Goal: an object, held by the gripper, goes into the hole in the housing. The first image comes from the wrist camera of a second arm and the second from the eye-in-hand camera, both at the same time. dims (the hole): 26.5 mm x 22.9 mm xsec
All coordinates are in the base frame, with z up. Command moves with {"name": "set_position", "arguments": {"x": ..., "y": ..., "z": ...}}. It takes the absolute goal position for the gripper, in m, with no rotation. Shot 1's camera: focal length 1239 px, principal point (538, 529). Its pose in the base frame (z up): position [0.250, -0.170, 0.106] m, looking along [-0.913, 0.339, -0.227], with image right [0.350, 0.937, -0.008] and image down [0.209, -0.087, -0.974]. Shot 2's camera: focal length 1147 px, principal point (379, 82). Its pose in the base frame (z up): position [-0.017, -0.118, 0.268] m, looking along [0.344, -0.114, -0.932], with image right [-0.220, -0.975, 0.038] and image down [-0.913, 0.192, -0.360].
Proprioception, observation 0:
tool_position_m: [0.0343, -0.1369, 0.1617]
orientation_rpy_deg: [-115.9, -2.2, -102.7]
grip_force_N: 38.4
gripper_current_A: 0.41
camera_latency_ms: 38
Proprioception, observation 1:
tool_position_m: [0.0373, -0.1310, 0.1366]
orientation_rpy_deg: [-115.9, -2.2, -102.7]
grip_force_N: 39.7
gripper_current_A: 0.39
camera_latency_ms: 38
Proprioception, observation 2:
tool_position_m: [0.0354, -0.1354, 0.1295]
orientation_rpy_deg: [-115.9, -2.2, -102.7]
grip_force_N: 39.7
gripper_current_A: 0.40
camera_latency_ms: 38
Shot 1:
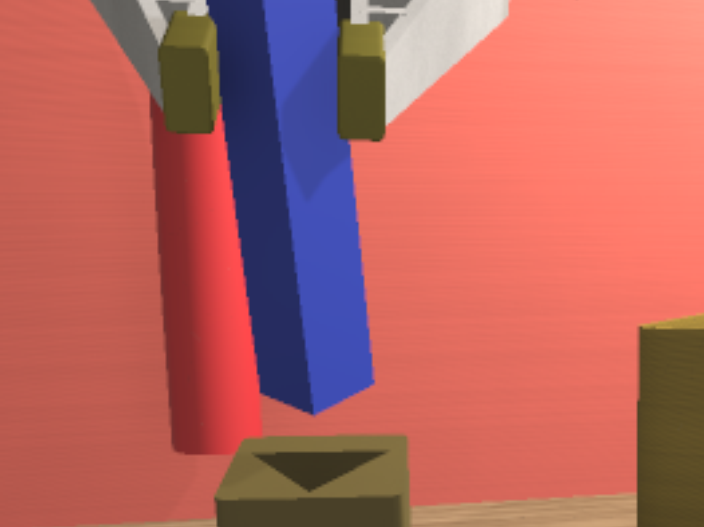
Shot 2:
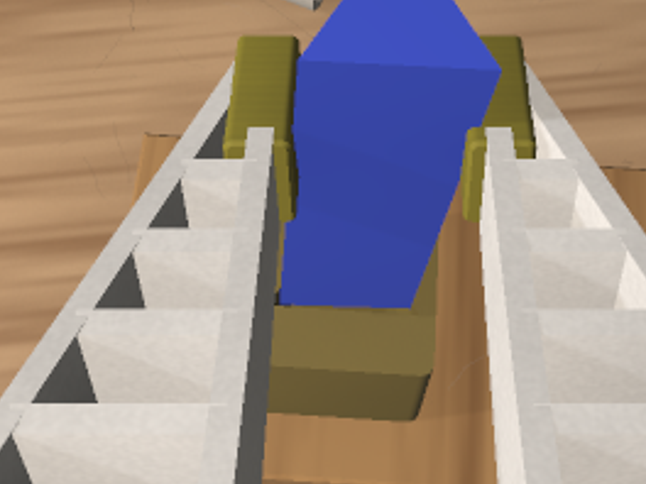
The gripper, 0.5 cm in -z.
{"name": "set_position", "arguments": {"x": 0.0354, "y": -0.1354, "z": 0.1245}}
